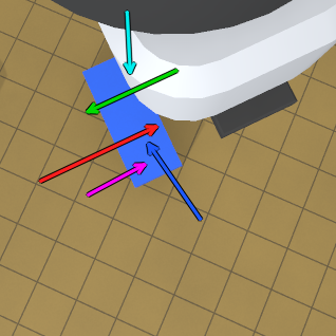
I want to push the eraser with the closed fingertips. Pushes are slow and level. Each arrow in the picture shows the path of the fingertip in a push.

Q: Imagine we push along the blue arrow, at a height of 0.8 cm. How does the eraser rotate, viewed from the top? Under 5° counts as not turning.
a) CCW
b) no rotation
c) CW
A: b
